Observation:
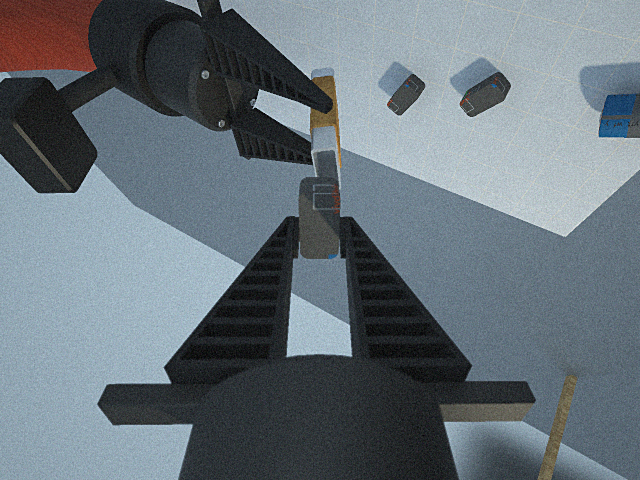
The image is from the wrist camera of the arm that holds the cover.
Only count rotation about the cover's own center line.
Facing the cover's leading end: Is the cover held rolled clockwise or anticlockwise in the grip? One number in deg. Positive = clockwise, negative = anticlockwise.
0
